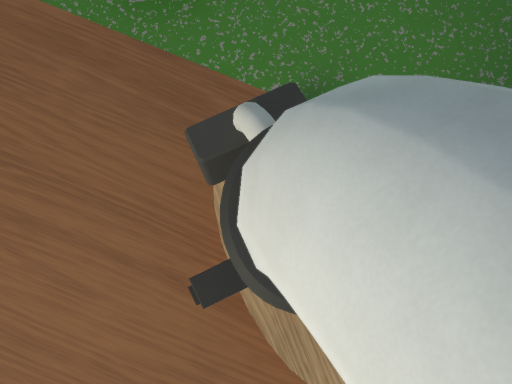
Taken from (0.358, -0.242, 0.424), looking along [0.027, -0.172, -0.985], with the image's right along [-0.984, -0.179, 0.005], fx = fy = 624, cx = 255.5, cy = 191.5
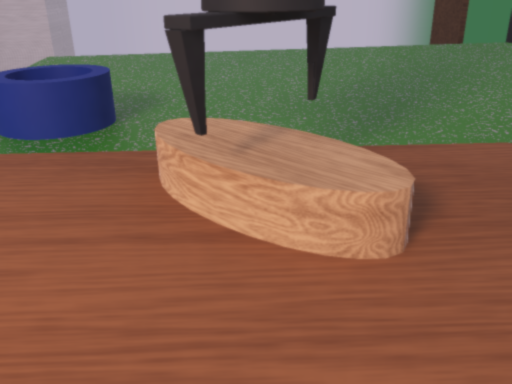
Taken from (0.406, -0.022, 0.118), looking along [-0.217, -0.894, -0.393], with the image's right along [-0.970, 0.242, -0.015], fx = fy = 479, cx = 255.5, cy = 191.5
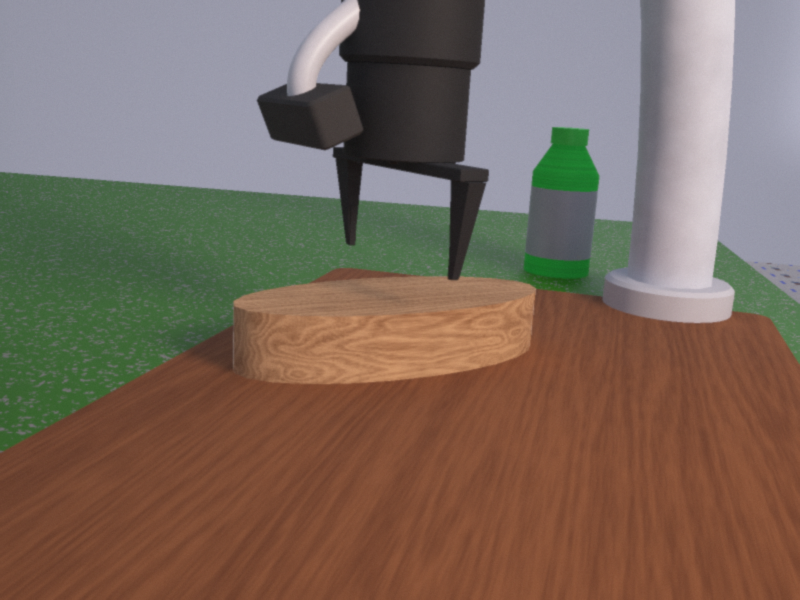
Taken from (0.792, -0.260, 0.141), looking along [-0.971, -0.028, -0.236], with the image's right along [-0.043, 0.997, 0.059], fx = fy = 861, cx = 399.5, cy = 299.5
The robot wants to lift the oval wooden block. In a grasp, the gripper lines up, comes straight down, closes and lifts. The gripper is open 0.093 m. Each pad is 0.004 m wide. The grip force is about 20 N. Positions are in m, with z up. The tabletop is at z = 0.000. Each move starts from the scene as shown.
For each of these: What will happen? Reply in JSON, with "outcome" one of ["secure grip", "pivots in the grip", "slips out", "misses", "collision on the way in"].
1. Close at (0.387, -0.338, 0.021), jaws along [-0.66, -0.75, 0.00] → {"outcome": "slips out"}
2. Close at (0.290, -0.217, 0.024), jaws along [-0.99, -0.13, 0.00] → {"outcome": "slips out"}
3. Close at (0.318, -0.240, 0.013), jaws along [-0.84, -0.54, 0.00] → {"outcome": "secure grip"}
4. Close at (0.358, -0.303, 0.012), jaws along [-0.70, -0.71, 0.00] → {"outcome": "secure grip"}
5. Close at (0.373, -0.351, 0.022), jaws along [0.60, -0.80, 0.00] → {"outcome": "collision on the way in"}
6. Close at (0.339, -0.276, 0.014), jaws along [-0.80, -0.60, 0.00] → {"outcome": "secure grip"}
